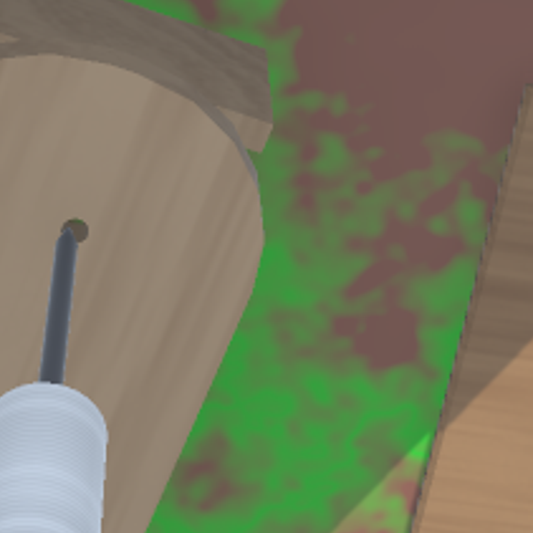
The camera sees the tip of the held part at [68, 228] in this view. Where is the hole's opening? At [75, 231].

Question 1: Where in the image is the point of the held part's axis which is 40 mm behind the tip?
[34, 522]
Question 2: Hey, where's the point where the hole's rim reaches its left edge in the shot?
[61, 229]
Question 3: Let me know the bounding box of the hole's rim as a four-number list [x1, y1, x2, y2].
[61, 218, 88, 243]
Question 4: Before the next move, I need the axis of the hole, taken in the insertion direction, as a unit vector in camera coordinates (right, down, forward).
[-0.01, -0.39, 0.92]
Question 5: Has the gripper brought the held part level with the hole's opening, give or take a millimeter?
Yes
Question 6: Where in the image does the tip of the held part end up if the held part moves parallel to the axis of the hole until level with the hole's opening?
[68, 227]
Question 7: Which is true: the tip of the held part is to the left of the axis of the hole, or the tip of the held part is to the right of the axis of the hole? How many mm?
Left, 1 mm
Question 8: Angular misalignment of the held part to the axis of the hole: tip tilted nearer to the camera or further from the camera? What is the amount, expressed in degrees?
Nearer, 1.2°
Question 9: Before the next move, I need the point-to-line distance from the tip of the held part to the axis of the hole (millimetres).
1 mm
